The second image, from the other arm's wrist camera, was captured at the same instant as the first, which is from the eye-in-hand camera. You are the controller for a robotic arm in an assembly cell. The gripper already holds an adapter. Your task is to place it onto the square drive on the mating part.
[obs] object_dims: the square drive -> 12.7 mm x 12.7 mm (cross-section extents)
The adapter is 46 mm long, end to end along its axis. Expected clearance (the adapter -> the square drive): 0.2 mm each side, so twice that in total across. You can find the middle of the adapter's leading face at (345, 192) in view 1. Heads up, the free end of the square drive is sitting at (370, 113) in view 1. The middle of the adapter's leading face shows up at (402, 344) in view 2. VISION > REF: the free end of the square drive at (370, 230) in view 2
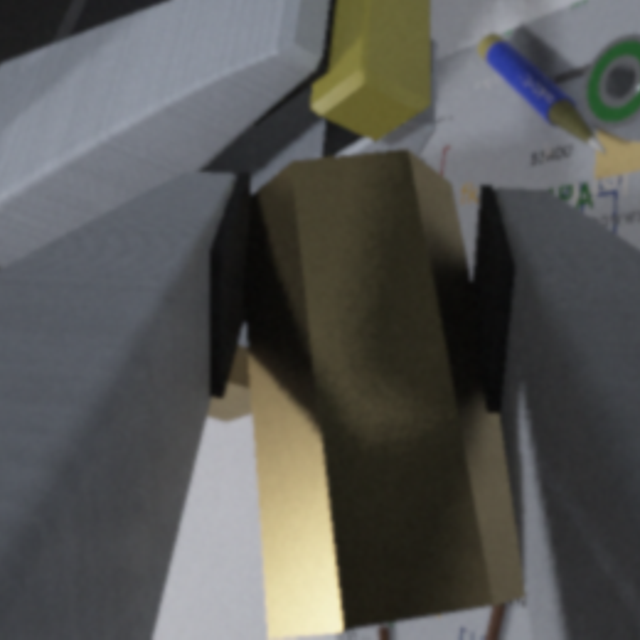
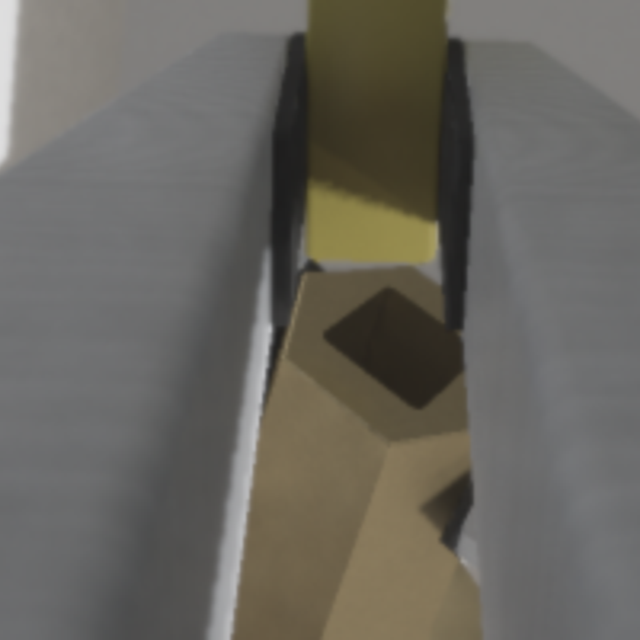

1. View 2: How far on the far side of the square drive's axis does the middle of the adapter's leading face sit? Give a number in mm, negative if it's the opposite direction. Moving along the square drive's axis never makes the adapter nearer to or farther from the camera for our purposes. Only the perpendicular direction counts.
+1
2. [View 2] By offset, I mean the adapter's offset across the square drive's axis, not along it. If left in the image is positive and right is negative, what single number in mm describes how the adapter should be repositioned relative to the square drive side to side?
+4 mm
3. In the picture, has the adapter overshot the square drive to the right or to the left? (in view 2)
It has overshot to the right.
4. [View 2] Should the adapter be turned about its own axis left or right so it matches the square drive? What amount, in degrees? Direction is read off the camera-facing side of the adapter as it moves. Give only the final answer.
35° right
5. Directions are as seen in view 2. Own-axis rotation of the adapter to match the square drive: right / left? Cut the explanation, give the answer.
right
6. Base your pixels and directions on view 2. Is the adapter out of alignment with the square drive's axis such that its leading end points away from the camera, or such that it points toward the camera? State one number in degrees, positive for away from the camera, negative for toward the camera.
+1
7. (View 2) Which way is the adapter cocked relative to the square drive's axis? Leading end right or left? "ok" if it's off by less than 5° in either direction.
right
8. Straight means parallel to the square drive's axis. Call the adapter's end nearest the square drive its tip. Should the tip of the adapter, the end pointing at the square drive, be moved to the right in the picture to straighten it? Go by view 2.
No
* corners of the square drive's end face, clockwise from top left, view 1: (317, 115), (363, 81), (423, 112), (375, 143)
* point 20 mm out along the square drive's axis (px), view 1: (364, 242)
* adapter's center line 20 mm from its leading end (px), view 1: (368, 352)
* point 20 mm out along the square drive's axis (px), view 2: (365, 388)
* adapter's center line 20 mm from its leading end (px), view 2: (353, 485)
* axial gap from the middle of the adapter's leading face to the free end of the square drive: 15 mm
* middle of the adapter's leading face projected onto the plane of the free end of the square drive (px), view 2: (407, 228)
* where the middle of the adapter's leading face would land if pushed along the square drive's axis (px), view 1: (351, 101)
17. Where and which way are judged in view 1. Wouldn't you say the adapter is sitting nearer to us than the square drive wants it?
Yes
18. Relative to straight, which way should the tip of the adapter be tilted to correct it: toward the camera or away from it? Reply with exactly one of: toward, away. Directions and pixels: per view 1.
away
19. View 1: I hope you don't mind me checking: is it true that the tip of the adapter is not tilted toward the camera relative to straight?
No
